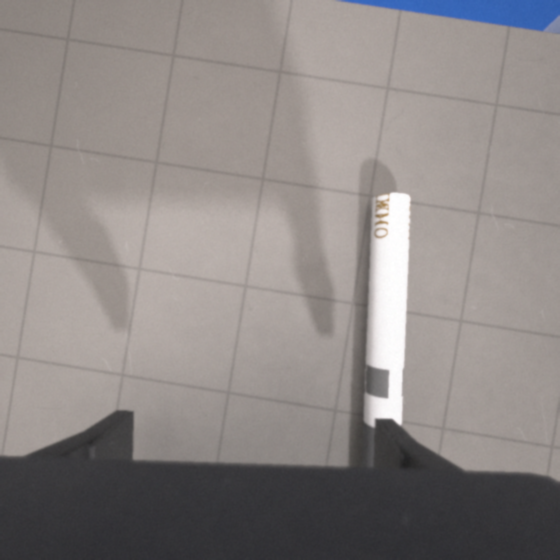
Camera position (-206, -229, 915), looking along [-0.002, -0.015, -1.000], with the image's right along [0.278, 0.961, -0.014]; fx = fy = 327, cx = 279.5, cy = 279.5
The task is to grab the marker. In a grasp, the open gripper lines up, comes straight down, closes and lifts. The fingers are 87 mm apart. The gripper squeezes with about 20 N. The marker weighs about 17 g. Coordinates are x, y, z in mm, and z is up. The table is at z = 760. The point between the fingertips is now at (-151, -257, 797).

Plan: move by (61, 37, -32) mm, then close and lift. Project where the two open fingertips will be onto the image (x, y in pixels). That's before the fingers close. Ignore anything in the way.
(280, 512) and (471, 518)

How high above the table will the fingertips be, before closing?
5 mm

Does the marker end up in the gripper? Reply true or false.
true

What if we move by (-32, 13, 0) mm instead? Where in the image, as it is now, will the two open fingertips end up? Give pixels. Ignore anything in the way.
(142, 346) and (382, 352)

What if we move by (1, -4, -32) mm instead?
(158, 410) and (347, 416)

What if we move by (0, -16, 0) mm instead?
(90, 452) and (329, 459)

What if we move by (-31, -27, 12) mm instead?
(12, 389) and (276, 397)
